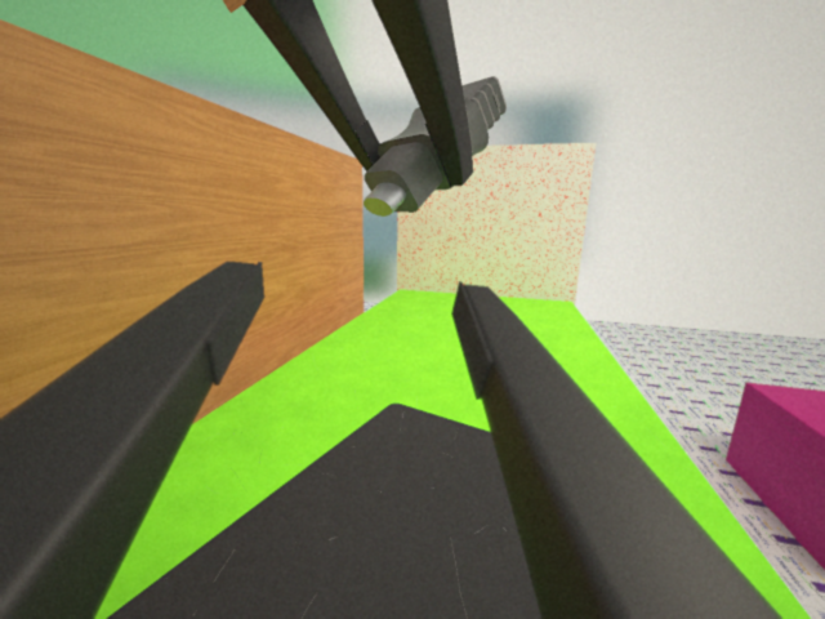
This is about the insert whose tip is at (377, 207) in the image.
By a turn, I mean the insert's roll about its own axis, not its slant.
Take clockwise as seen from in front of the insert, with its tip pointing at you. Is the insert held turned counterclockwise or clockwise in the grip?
Counterclockwise
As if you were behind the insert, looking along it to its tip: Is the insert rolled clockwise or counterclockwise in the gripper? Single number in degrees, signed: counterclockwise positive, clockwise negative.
-5
